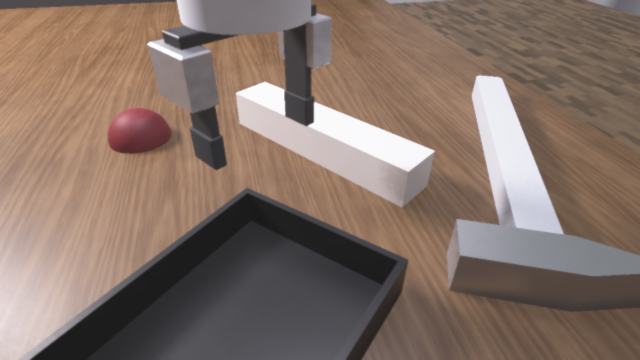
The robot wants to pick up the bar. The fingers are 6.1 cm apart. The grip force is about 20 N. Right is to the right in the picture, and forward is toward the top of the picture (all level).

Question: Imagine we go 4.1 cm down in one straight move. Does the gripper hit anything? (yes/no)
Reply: yes
